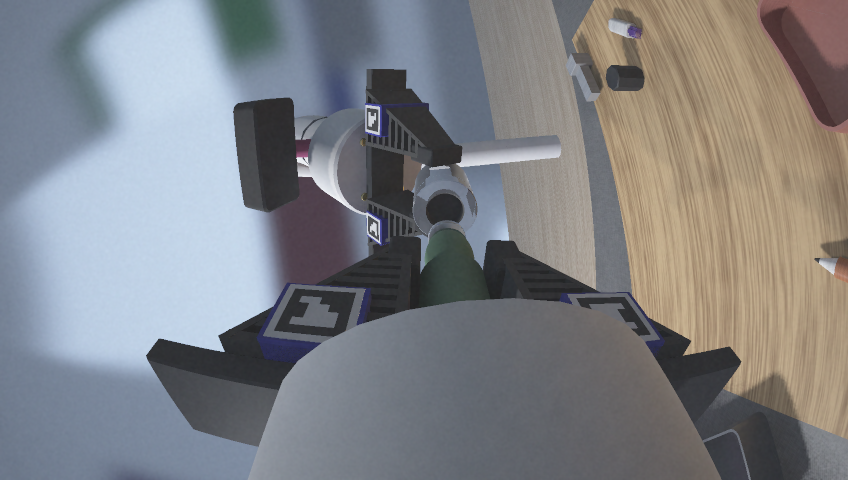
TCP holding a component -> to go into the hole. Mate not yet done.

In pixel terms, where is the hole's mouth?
[445, 211]

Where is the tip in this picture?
[446, 234]

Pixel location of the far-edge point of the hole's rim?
[447, 227]

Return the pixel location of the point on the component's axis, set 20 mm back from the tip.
[449, 262]

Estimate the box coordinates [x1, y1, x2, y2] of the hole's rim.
[427, 193, 463, 227]

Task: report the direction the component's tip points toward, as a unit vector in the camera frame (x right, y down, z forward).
[0.00, -0.46, 0.89]

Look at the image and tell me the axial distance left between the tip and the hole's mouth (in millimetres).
22.2

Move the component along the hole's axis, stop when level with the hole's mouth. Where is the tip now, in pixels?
[443, 211]

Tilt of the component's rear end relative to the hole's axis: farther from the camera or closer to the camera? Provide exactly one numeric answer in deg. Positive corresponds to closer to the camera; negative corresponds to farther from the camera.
0
